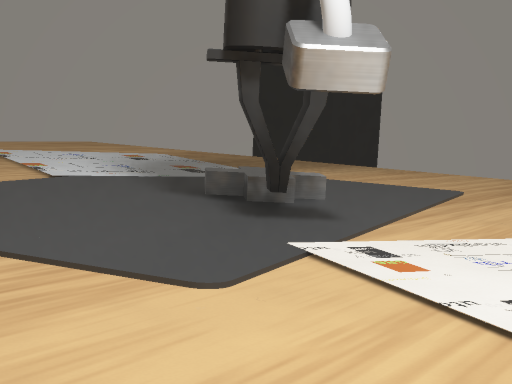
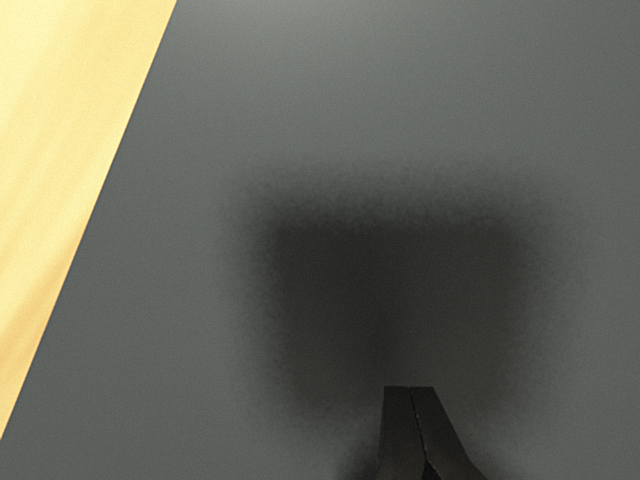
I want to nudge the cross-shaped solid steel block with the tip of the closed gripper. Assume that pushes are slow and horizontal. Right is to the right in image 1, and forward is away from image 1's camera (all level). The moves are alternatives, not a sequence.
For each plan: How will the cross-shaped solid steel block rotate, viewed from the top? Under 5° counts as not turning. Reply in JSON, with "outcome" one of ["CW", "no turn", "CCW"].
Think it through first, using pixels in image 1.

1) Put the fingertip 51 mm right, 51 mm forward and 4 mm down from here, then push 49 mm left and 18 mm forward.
Center of mass: [264, 183]
Path: [350, 193] to [275, 186]
Looking along the push, its line passes 1 mm right of the center of mass.
The fingertip meets that side 32° from head-on, so it slides along it, and the force ends up right of the center of mass.
That turns it counterclockwise.
Answer: {"outcome": "CCW"}

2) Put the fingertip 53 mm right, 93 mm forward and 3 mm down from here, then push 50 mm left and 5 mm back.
Center of mass: [264, 183]
Path: [347, 186] to [276, 182]
Looking along the push, its line passes 16 mm right of the center of mass.
Pushing on the right turns it counterclockwise.
Answer: {"outcome": "CCW"}

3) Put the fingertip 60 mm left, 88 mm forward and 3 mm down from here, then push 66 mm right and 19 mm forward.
Center of mass: [264, 183]
Path: [186, 178] to [279, 181]
Looking along the push, its line passes 31 mm left of the center of mass.
Pushing on the left turns it clockwise.
Answer: {"outcome": "CW"}

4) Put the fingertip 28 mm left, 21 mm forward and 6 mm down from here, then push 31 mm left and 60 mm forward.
Center of mass: [264, 183]
Path: [229, 193] to [188, 182]
Looking along the push, its line passes 42 mm left of the center of mass.
Pushing on the left turns it clockwise.
Answer: {"outcome": "CW"}

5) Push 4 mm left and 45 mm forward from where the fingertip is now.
Center of mass: [264, 183]
Path: [276, 190] to [268, 183]
The line of the push goes through the center of mass.
That leaves almost no lever to turn it.
Answer: {"outcome": "no turn"}

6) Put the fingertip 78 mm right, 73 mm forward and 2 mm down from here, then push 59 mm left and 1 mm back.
Center of mass: [264, 183]
Path: [386, 189] to [301, 184]
The line of the push goes through the center of mass.
That leaves almost no lever to turn it.
Answer: {"outcome": "no turn"}

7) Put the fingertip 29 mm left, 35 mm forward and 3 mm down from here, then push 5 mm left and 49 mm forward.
Center of mass: [264, 183]
Path: [229, 187] to [225, 180]
Looking along the push, its line passes 26 mm left of the center of mass.
Pushing on the left turns it clockwise.
Answer: {"outcome": "CW"}

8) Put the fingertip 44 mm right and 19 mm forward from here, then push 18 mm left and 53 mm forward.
Center of mass: [264, 183]
Path: [347, 191] to [312, 182]
Looking along the push, its line passes 32 mm right of the center of mass.
Pushing on the right turns it counterclockwise.
Answer: {"outcome": "CCW"}
